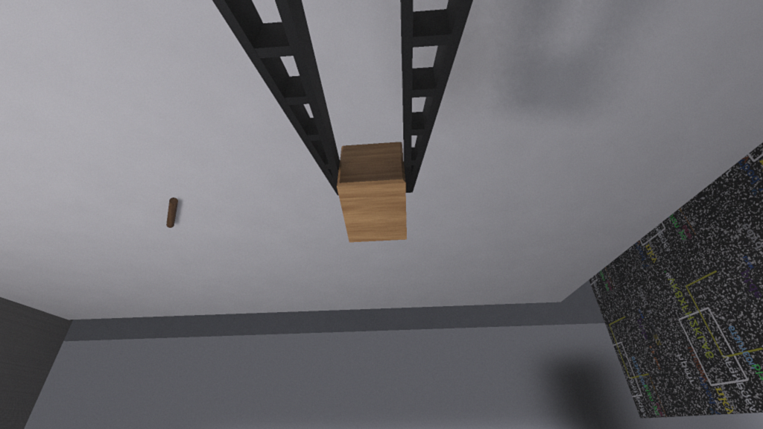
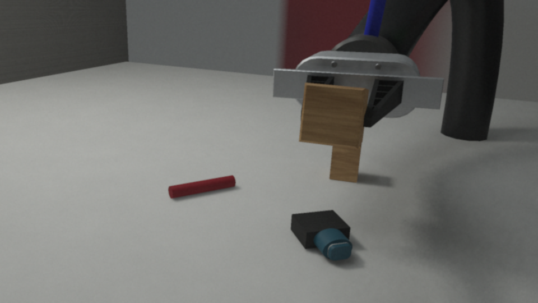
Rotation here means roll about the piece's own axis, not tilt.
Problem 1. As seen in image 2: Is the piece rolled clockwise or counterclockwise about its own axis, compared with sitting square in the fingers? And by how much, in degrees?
clockwise, 2°

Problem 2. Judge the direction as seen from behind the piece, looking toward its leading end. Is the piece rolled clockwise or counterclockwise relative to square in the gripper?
counterclockwise
